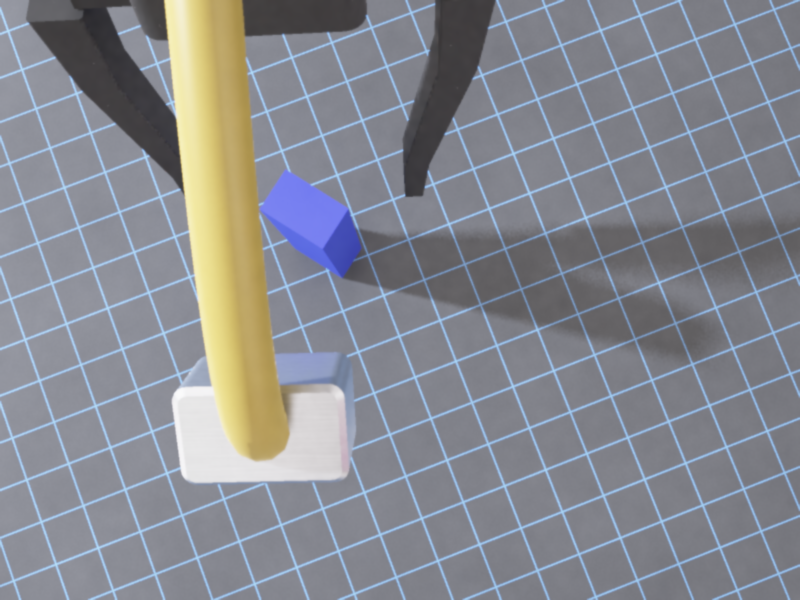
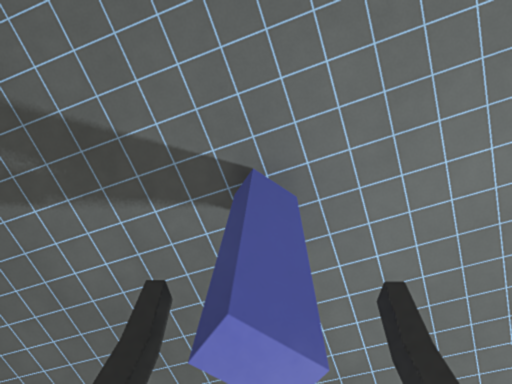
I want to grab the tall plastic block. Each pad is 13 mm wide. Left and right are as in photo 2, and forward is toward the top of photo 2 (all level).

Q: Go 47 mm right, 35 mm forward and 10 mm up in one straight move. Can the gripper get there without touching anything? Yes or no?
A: No
